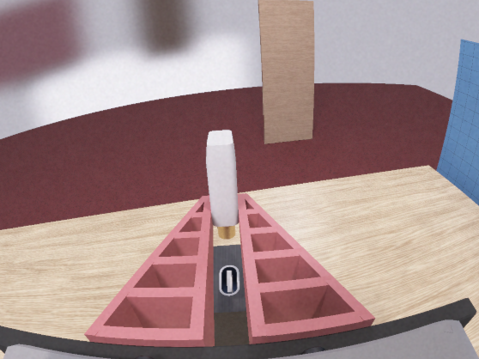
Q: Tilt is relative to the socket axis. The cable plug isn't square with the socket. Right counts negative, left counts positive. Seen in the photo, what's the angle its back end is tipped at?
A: -2°
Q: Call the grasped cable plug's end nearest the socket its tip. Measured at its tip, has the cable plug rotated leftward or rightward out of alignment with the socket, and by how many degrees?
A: Leftward, 2°
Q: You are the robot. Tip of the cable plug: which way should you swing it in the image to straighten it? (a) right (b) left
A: a
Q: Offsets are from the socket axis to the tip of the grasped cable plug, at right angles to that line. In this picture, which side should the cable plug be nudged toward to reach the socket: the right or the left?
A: It should be nudged toward the left.
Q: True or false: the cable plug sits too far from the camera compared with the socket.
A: True
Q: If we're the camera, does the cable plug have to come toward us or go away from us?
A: toward us
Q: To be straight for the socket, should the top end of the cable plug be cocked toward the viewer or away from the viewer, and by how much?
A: Toward the viewer, 5°
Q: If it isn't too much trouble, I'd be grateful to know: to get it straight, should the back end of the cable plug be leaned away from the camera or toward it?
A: Toward
